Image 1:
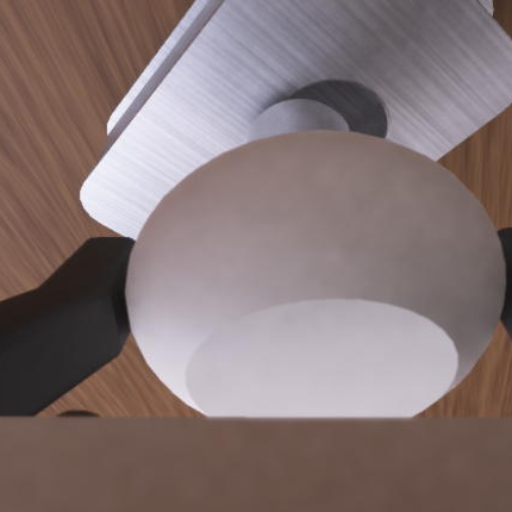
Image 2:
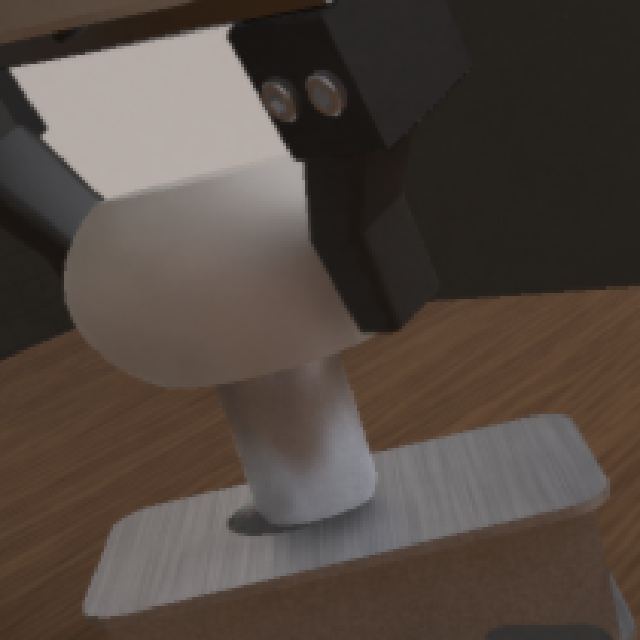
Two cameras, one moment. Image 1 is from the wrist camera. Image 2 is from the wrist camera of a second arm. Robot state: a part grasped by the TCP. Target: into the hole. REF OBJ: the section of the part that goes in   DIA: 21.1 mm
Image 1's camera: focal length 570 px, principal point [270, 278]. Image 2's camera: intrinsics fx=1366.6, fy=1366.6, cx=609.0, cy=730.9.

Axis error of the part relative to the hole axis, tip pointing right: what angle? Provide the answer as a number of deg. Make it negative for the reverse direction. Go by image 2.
1
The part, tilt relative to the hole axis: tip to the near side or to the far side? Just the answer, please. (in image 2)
near side
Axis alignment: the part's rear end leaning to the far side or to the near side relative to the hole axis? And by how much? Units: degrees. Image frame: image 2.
far side, 4°
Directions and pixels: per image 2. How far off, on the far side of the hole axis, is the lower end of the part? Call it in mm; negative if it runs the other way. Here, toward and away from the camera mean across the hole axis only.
-5
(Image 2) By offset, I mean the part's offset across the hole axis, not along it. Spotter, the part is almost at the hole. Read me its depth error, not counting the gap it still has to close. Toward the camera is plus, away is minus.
+5 mm
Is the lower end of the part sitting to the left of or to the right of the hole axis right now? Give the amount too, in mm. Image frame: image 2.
right, 5 mm
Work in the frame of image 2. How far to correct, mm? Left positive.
5 mm
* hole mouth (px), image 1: [331, 134]
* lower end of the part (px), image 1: [297, 141]
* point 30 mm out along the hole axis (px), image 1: [338, 240]
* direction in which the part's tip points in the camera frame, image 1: [-0.03, -0.76, 0.65]
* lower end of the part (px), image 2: [320, 504]
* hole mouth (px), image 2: [292, 507]
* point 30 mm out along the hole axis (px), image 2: [238, 337]
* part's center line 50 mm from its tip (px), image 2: [223, 201]
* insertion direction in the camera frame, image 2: [0.18, 0.85, 0.50]
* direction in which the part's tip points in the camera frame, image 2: [0.21, 0.87, 0.44]
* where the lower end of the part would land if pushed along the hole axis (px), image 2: [322, 509]
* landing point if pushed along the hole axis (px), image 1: [297, 138]
